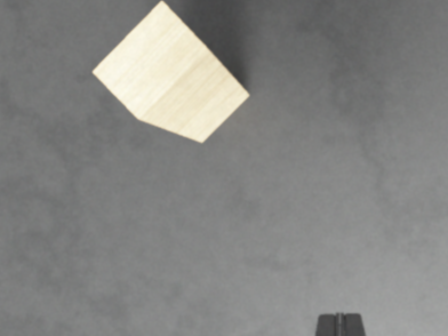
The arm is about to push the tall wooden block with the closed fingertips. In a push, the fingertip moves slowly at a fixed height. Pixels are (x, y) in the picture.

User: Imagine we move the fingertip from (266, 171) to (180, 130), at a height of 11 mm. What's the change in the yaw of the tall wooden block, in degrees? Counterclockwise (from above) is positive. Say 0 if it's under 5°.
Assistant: -23
